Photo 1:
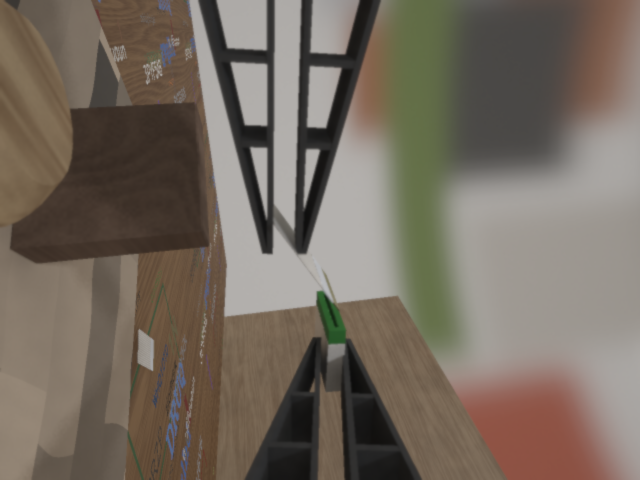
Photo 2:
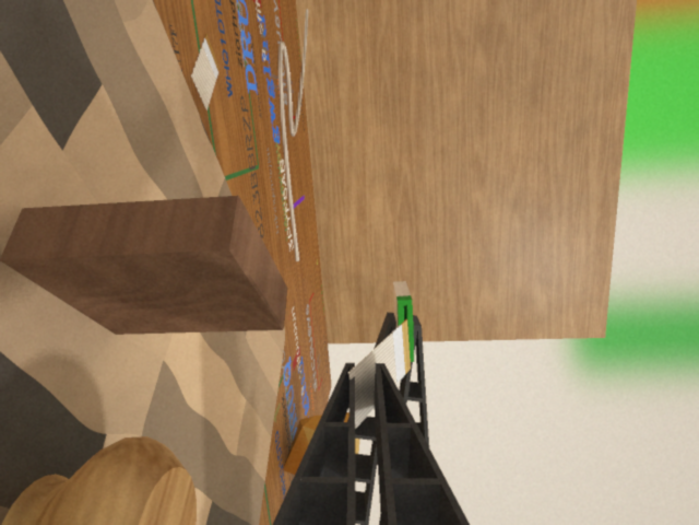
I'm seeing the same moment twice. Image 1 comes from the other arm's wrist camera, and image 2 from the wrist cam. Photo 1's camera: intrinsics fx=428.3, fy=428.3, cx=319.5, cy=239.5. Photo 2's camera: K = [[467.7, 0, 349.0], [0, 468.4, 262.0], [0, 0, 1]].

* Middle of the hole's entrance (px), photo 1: (330, 309)
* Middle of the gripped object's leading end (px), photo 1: (332, 292)
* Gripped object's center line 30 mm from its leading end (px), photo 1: (281, 224)
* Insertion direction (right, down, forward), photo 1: [-0.04, 0.92, 0.39]
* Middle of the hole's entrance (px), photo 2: (406, 331)
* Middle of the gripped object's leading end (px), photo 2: (408, 344)
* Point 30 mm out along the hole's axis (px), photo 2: (416, 369)
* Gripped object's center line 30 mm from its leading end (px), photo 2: (362, 390)
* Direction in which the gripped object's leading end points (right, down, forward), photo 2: [0.56, -0.33, 0.76]
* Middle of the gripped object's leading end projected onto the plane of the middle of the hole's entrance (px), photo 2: (406, 336)
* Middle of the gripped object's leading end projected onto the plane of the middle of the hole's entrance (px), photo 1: (331, 311)
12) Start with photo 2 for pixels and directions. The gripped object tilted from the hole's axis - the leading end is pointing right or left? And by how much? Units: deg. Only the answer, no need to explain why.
Right, 34 degrees
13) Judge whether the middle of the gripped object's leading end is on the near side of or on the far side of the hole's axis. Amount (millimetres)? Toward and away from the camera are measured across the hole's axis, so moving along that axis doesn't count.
Far side, 1.7 mm
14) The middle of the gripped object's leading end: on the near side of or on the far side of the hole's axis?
Far side
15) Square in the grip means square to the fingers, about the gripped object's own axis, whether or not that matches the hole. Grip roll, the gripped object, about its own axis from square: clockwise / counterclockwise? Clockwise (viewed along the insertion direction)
Counterclockwise
